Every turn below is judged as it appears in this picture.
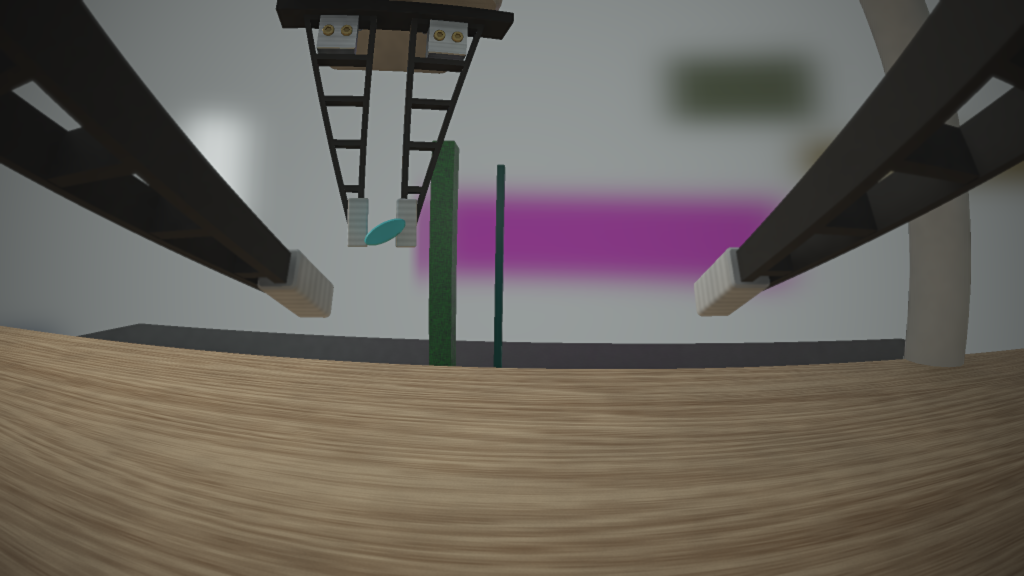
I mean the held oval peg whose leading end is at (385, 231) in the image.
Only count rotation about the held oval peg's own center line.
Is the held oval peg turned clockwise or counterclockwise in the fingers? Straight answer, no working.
counterclockwise
